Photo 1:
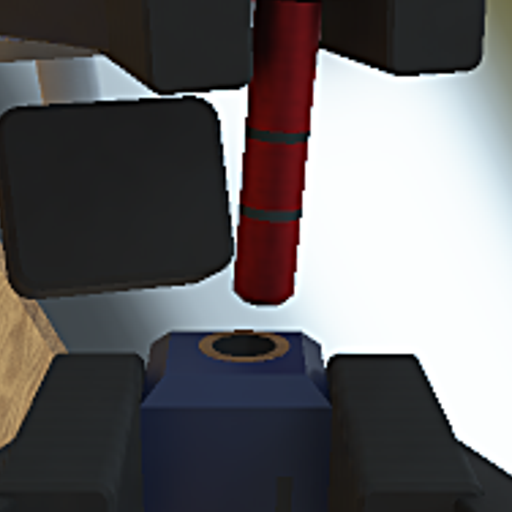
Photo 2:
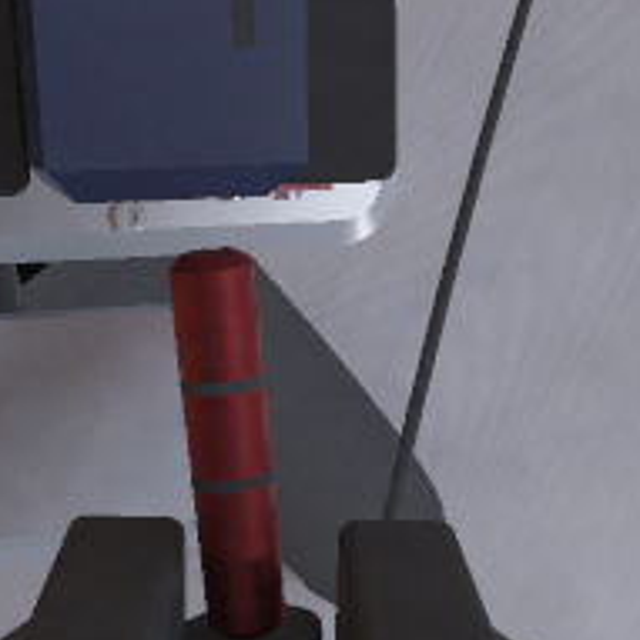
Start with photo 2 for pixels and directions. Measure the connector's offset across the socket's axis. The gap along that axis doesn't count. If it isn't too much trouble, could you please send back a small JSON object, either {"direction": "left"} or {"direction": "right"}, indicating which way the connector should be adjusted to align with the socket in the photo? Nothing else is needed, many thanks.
{"direction": "left"}
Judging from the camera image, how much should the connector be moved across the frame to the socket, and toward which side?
3 mm toward the left
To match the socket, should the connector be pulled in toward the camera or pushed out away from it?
Pushed out
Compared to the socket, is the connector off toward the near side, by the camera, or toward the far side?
Toward the near side, 3 mm.
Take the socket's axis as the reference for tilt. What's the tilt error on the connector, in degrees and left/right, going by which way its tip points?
4° left
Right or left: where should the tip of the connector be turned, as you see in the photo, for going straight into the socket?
right
